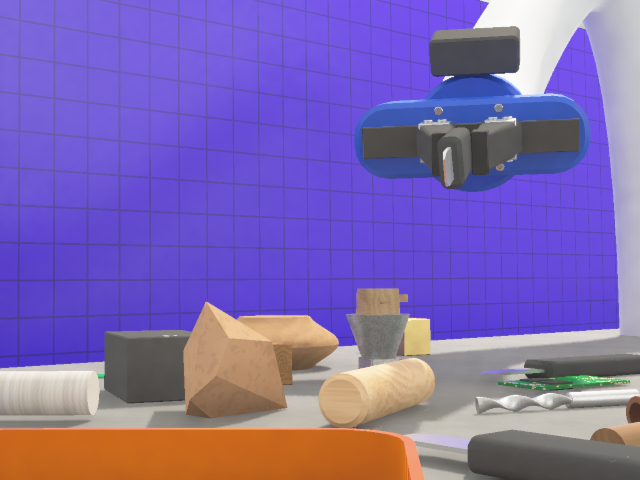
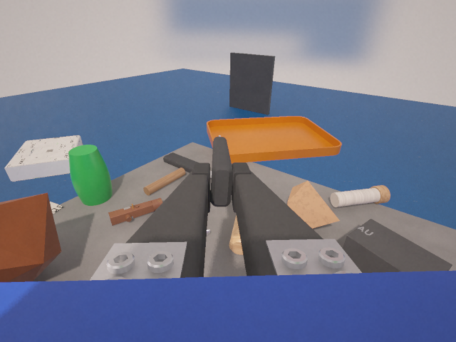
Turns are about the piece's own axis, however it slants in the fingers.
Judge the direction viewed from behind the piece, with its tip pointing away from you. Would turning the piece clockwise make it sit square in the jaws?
no
